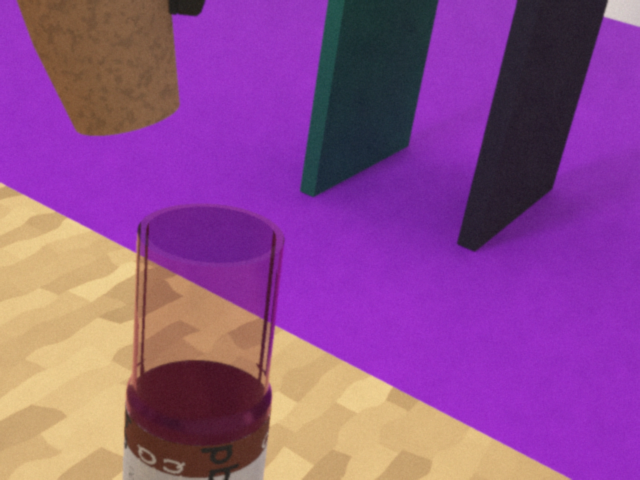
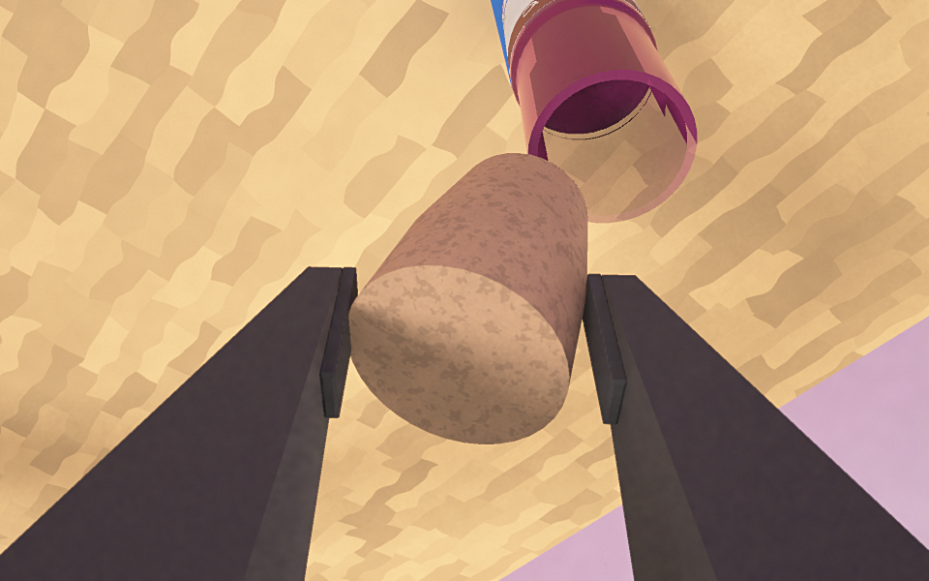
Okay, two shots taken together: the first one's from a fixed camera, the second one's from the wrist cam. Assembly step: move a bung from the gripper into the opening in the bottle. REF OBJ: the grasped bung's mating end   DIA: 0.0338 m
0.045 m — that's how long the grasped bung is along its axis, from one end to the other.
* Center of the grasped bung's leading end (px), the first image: (127, 115)
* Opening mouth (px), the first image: (211, 233)
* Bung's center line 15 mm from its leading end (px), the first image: (111, 57)
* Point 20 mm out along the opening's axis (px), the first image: (216, 163)
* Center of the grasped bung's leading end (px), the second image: (520, 214)
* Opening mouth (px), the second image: (611, 151)
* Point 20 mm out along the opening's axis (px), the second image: (626, 194)
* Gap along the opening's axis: 31 mm
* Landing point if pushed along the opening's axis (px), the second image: (512, 145)
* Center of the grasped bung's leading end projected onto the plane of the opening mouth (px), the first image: (124, 225)
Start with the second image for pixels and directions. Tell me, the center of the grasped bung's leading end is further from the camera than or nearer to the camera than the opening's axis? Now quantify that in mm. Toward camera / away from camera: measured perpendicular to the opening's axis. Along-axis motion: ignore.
8 mm nearer
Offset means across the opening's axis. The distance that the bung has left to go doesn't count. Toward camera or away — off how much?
8 mm toward the camera.
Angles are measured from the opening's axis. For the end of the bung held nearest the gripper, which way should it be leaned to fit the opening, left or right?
right
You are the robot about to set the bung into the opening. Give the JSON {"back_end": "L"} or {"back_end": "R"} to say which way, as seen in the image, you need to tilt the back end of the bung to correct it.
{"back_end": "R"}
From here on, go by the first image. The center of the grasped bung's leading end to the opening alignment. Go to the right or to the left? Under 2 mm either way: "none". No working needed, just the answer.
Right
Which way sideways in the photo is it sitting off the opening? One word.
left
